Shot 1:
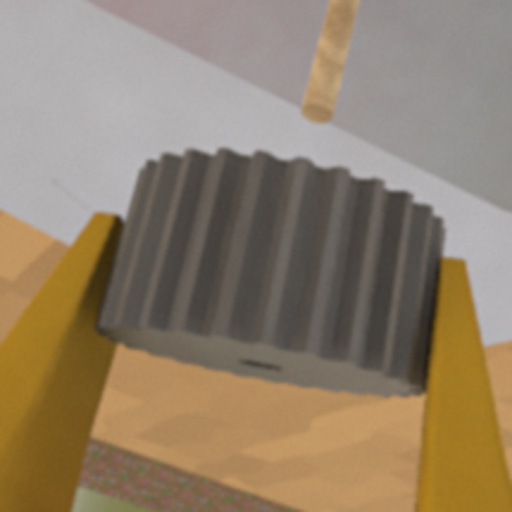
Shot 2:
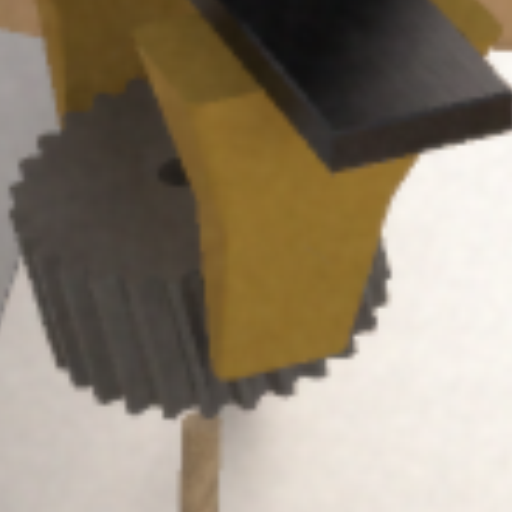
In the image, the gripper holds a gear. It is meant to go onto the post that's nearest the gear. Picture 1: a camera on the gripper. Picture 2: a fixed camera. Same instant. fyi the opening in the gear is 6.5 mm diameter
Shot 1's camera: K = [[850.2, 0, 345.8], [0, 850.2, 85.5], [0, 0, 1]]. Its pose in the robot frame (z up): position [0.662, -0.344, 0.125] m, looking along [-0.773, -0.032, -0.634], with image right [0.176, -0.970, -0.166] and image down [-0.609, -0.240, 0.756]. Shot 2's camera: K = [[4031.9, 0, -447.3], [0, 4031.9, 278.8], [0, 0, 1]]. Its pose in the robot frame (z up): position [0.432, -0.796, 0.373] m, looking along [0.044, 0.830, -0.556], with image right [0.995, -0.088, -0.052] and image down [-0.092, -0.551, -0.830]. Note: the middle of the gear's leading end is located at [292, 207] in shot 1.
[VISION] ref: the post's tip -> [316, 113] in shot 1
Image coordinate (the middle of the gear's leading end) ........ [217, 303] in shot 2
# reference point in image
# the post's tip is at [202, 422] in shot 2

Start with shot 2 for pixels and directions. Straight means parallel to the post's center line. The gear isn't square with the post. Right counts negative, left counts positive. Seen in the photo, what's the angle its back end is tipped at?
14°
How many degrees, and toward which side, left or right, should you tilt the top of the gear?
14 degrees, right
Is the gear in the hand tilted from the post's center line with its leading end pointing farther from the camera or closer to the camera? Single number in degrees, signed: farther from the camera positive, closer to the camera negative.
+6
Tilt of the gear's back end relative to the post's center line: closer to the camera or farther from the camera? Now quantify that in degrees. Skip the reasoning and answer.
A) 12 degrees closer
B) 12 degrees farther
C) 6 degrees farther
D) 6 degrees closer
D
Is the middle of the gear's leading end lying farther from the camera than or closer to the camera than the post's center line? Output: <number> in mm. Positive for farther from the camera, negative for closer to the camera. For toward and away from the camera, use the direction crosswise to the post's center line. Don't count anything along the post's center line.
+1
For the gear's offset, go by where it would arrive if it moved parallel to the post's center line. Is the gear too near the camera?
No
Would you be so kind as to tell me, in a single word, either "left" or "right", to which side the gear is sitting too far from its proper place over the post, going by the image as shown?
right
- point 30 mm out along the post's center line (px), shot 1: [278, 270]
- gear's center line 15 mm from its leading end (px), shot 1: [272, 304]
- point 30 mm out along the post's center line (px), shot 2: [210, 243]
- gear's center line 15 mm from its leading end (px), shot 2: [195, 219]
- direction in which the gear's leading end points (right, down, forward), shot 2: [0.30, 0.76, 0.58]
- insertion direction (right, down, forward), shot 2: [0.05, 0.83, 0.56]
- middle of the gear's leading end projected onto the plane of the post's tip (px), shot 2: [211, 420]
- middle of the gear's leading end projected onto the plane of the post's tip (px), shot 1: [316, 108]
